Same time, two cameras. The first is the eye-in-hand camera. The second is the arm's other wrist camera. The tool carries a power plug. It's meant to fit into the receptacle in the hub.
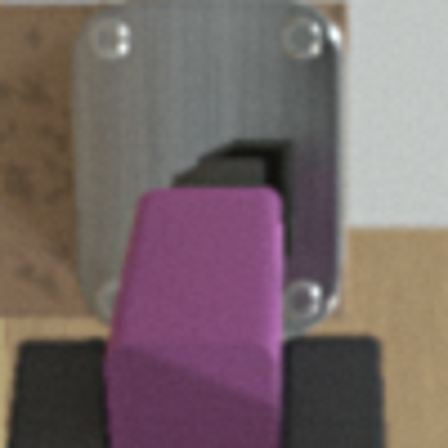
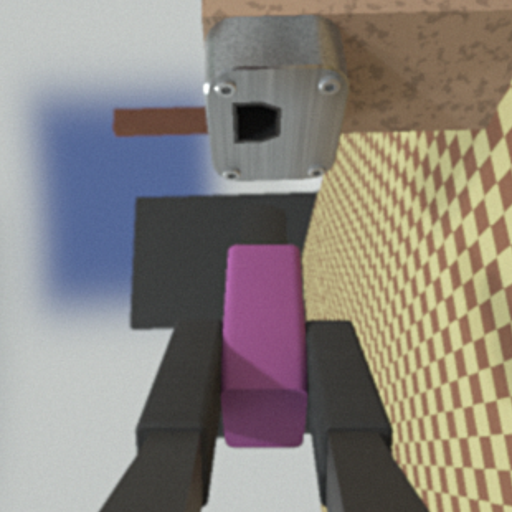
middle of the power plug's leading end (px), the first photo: [218, 212]
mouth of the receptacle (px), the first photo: [244, 198]
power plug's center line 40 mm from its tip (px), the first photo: [200, 385]
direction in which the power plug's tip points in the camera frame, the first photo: [0.01, -0.49, 0.87]
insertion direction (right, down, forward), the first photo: [0.06, -0.21, 0.98]
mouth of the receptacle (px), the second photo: [256, 123]
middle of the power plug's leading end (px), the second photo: [264, 225]
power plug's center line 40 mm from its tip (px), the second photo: [264, 369]
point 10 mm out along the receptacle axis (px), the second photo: [258, 153]
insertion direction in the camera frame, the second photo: [-0.05, -0.85, 0.52]
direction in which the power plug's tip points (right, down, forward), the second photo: [0.00, -0.66, 0.75]
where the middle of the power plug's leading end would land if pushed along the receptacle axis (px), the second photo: [258, 125]
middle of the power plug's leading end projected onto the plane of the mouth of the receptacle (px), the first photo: [241, 192]

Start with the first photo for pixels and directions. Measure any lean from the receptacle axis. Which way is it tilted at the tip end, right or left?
left

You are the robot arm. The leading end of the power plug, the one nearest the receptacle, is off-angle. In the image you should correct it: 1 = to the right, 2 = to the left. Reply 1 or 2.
1

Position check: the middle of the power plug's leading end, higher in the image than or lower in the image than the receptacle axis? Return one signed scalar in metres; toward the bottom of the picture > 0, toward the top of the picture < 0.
-0.0008

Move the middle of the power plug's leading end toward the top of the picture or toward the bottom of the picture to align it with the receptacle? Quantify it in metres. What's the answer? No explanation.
down, 0.0008 m

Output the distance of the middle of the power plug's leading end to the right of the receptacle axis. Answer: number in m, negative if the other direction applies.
-0.0004

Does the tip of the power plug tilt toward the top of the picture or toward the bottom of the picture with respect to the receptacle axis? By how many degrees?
up, 18 degrees

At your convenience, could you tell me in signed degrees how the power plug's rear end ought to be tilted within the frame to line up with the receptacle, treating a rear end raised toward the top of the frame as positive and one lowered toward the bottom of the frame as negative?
+18°

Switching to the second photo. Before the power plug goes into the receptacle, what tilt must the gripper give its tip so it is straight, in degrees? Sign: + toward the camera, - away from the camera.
+18°

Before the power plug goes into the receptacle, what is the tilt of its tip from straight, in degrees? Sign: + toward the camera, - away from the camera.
-18°
